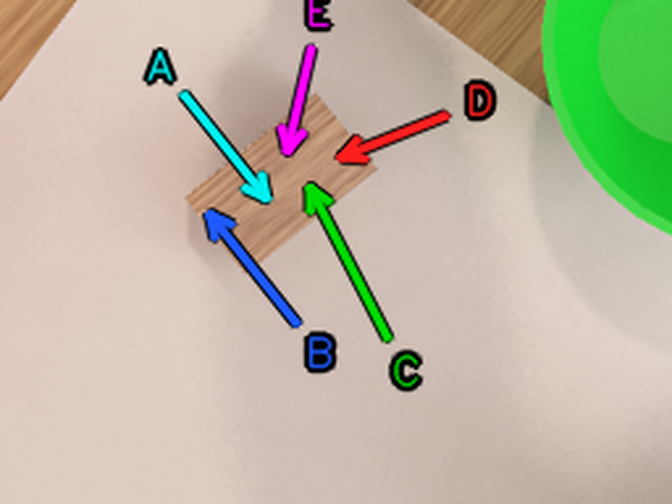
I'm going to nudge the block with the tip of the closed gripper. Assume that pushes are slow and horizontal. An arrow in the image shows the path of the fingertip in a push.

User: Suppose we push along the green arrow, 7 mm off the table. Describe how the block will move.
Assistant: It slides, and turns counterclockwise by about 20° (seen from above).
